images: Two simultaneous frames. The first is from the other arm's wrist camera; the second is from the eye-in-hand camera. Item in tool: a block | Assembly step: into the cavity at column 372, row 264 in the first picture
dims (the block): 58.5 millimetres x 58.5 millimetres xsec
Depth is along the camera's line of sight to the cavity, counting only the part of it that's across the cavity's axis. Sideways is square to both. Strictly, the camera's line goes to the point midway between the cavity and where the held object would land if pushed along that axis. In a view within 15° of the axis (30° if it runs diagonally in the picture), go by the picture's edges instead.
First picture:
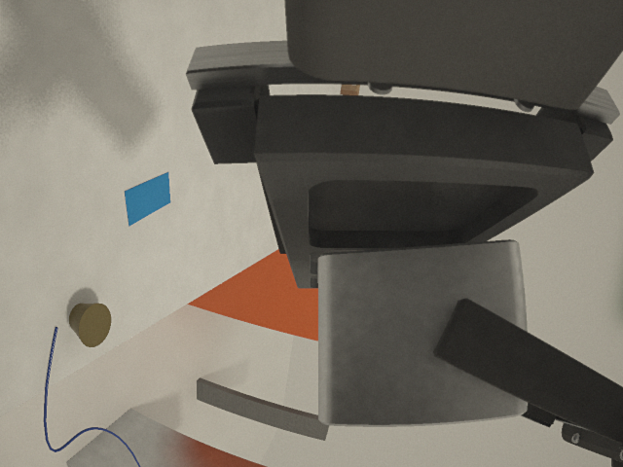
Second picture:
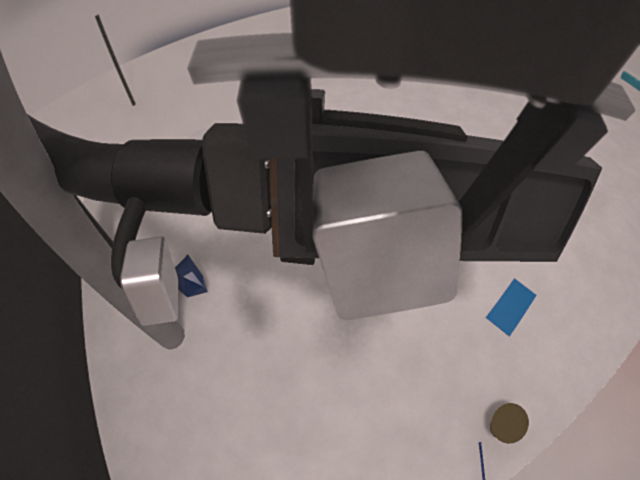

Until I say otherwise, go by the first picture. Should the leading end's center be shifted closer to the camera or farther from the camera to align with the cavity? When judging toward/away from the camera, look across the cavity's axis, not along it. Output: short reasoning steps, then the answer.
The first picture: leading end at (416, 265), cavity at (372, 264)
The second picture: leading end at (378, 207), cavity at (460, 210)
Let g be the gap along the axis, d the offset away from the first picture's camera, and s the offset to the right in the first picture
s ≈ 18.3 mm
In the first picture it looks 1.1 mm out along the axis: 0.98 g + 0.18 d - 0.01 s = 1.1
In the second picture it looks -36.6 mm across the axis (right is positive): 0.89 d + 0.45 s = -36.6
Solving: g = 10.6 mm, d = -50.4 mm
Answer: Farther

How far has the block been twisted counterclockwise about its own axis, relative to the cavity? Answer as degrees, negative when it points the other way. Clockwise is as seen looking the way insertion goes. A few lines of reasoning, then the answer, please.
Across its leading end, its midline runs from (336, 270) to (494, 259)
Matched to the cavity, that would run from (335, 266) to (486, 263)
So it's rolled about 15° counterclockwise
Answer: 15

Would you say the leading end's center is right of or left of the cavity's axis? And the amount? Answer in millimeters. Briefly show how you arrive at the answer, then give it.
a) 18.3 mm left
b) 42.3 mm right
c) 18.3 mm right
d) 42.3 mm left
Leading end at (416, 265), cavity at (372, 264)
Gap along the axis ≈ 10.7 mm
Pushed straight in, it lands at (414, 235)
Its miss has a component of 42.3 px right
Scale that way ≈ 2.31 px/mm
Offset = 42.3 / 2.31 = 18.3 mm
Answer: c

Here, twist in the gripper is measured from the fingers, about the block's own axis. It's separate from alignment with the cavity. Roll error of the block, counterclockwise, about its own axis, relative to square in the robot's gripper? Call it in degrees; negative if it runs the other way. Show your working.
Across its leading end, its midline runs from (336, 270) to (494, 259)
Square in the fingers, that would run from (335, 266) to (488, 262)
So it's rolled about 13° counterclockwise
Answer: 13
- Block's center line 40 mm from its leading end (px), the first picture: (420, 380)
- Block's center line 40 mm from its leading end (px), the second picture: (391, 258)
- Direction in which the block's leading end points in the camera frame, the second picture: [-0.01, -0.63, 0.78]
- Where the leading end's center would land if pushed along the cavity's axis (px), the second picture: (375, 196)

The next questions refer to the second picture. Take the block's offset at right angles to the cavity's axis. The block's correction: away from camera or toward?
Away from the camera.
